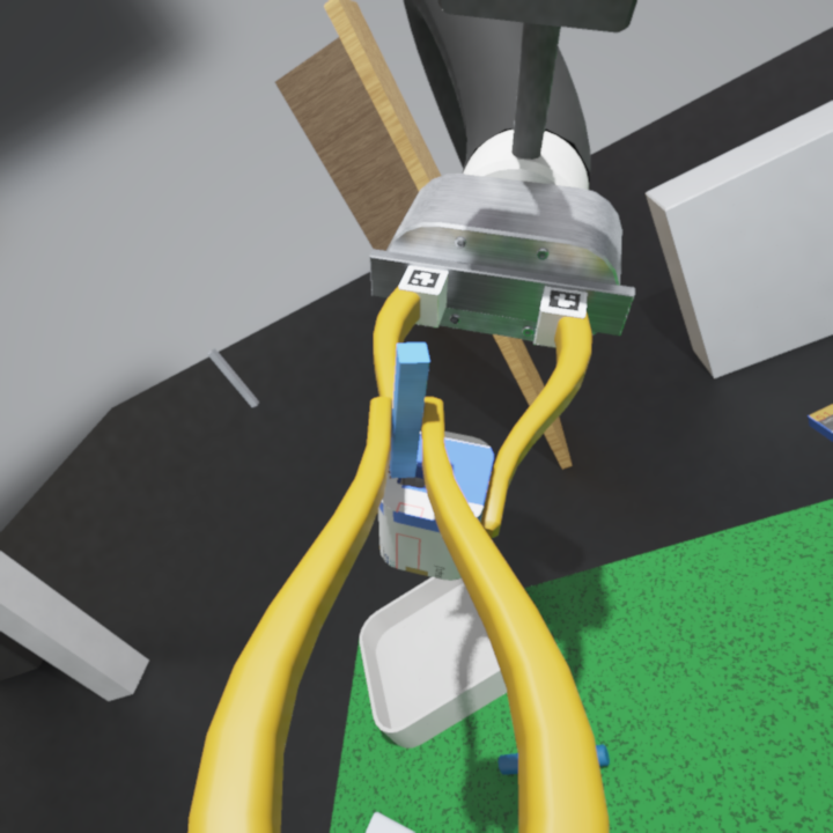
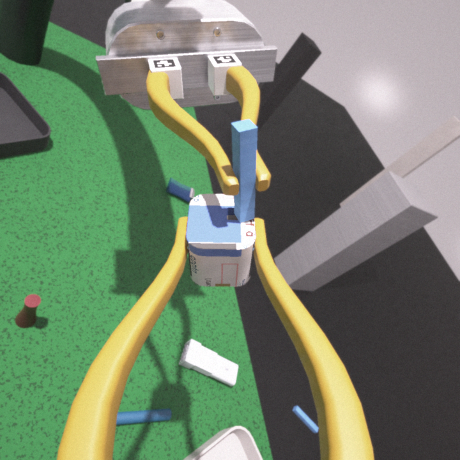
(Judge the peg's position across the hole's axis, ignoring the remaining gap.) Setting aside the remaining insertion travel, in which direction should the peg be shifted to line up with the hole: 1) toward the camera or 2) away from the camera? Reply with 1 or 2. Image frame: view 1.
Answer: 1

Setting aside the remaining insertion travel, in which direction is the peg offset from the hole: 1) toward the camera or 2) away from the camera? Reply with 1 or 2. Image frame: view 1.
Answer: 2

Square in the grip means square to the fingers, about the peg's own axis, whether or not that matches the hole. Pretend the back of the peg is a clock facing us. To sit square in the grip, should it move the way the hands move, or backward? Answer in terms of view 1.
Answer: It should move the way the hands move, 7°.

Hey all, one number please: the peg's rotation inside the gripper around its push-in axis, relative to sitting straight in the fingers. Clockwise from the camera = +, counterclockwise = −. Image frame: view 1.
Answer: -7°

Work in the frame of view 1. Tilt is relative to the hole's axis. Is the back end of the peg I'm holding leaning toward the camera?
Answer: Yes.

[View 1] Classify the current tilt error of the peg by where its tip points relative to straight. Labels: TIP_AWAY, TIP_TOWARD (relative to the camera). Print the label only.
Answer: TIP_AWAY

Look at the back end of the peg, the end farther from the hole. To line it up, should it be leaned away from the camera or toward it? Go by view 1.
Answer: Away

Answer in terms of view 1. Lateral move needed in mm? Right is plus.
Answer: 3.3 mm

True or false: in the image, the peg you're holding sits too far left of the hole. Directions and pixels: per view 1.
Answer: True

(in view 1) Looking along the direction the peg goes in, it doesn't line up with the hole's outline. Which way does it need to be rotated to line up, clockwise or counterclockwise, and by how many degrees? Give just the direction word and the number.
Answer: clockwise 22

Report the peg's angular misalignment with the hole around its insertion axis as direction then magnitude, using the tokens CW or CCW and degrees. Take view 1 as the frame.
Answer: CCW 22

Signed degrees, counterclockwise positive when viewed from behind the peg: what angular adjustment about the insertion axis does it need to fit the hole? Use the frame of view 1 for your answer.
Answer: -22

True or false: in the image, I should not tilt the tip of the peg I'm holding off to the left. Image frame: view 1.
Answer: True

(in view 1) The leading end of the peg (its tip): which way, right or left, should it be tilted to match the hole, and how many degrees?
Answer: Right, 3°
